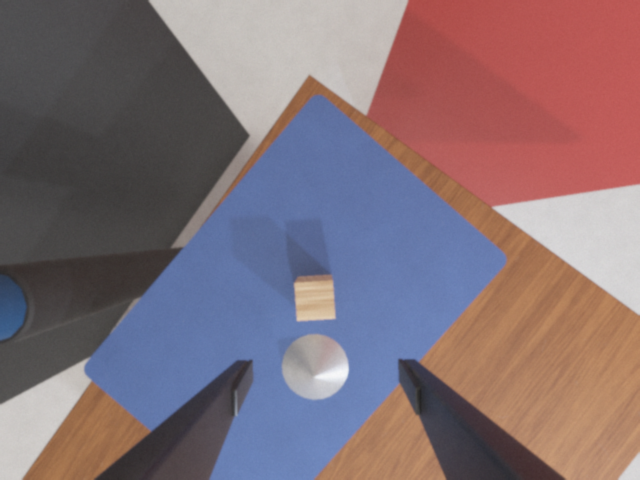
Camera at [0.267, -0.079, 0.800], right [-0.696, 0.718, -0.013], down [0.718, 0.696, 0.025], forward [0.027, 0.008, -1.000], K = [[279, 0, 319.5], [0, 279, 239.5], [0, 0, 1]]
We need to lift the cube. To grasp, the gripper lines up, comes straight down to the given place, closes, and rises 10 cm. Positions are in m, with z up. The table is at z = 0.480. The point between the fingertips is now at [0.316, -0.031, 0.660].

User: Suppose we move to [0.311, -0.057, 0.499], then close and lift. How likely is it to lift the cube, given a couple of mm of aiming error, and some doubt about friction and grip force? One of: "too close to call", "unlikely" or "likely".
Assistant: too close to call
